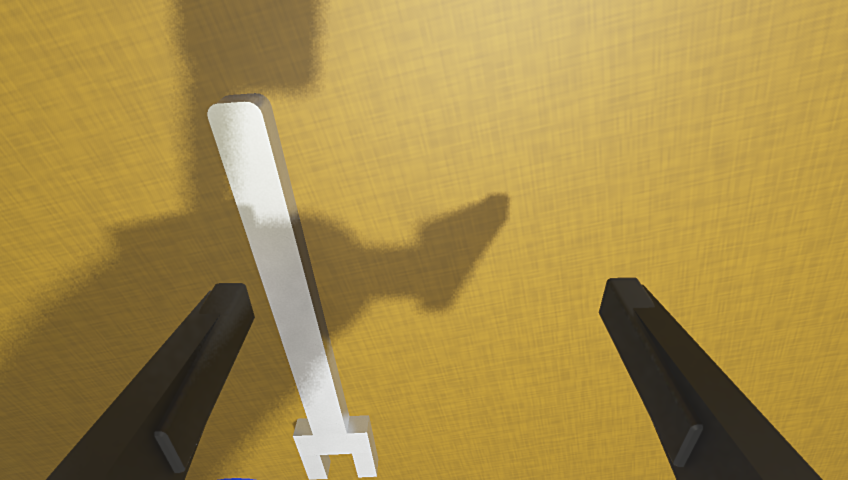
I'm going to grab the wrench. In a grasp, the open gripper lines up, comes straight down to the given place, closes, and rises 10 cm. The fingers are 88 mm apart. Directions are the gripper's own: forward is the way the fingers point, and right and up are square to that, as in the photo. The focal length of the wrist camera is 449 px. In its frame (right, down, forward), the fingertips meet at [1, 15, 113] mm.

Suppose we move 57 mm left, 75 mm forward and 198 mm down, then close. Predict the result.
It swings in the fingers, since they grip too far from its center of mass.

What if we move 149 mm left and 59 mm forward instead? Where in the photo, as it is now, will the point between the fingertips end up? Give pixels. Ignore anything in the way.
[12, 199]
